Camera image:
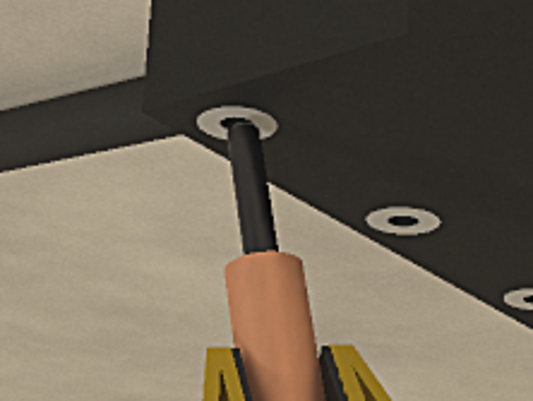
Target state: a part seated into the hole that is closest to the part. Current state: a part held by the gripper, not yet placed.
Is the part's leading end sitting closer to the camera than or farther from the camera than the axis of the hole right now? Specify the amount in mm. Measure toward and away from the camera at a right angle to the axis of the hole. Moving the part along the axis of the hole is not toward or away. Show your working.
Leading end at (242, 127), hole at (236, 124)
Gap along the axis ≈ 1.8 mm
Pushed straight in, it lands at (243, 114)
Its miss has a component of 9.8 px closer to the camera
Scale that way ≈ 3.47 px/mm
Offset = 9.8 / 3.47 = 2.8 mm
=> Closer, 2.8 mm
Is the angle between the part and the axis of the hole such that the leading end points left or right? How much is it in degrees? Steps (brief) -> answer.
Leading end at (242, 127)
30 mm back along its center line: (278, 372)
If it were straight, that would be at (231, 379)
The difference has a component of 46.8 px right
At about 9.41 px/mm, that's 46.8 / 9.41 = 5.0 mm
Its tail end leans asin(5.0 / 30) = 10° that way, so its leading end points left
=> Left, 10°
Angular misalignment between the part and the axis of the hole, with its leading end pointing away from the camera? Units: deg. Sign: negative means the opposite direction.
5
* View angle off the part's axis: 61°
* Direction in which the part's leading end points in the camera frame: [-0.03, -0.80, 0.60]
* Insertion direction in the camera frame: [0.13, -0.85, 0.51]
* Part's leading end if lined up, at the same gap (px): (236, 137)
